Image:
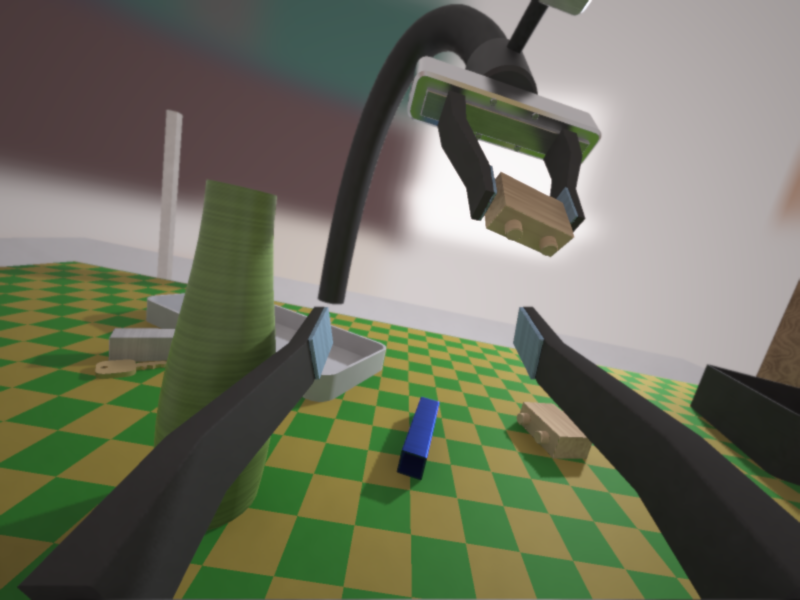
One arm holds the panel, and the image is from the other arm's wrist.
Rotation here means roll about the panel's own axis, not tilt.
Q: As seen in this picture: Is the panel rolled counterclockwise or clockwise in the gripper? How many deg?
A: clockwise, 9°
